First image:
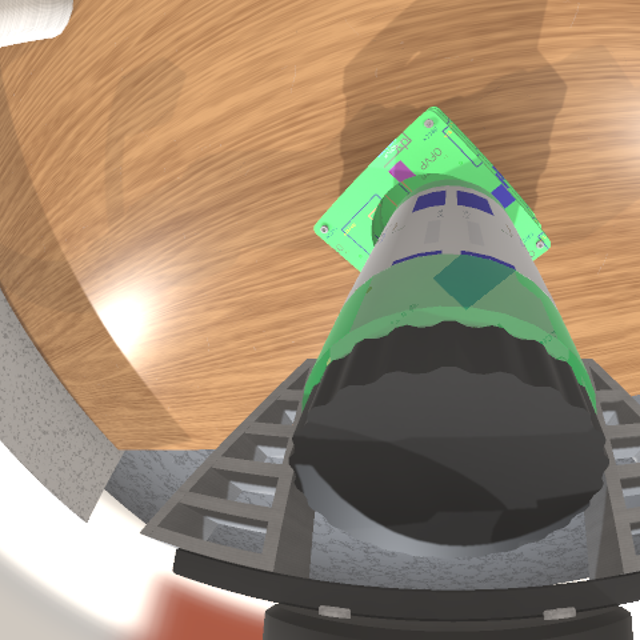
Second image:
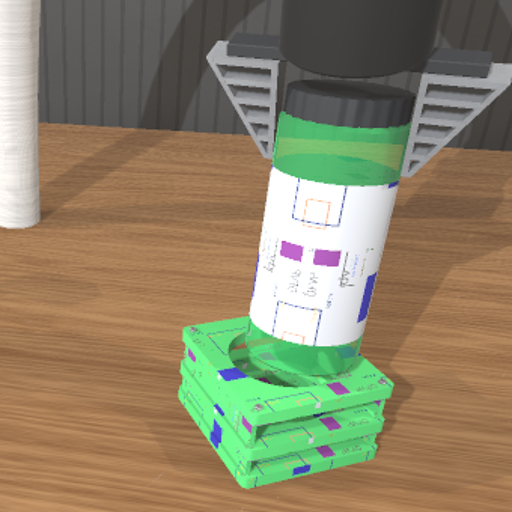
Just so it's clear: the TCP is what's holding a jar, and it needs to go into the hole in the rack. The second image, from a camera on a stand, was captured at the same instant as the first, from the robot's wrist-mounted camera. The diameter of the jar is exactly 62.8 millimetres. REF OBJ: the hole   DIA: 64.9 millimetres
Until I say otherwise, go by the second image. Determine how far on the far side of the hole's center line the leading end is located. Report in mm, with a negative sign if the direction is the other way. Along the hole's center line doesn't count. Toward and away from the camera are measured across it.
-1.8

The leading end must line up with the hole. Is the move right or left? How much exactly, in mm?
Left, 8.4 mm

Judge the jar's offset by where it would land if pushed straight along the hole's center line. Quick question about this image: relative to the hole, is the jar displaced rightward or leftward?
It's displaced rightward.

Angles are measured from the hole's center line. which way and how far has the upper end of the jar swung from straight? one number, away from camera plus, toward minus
+4°

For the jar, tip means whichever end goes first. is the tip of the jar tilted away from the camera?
no
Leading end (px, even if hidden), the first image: (450, 240)
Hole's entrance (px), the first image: (433, 234)
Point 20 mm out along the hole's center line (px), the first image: (431, 250)
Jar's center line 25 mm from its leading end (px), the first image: (450, 258)
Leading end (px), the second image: (299, 350)
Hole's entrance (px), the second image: (283, 355)
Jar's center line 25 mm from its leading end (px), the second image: (307, 311)
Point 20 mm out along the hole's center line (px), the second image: (288, 325)
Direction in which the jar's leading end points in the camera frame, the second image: [-0.04, 0.87, 0.49]
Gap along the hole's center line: 6.1 mm
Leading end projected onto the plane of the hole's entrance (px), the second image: (298, 359)
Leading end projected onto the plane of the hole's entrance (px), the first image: (450, 235)

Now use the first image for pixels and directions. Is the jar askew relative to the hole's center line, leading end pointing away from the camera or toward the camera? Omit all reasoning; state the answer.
Away

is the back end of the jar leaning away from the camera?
no
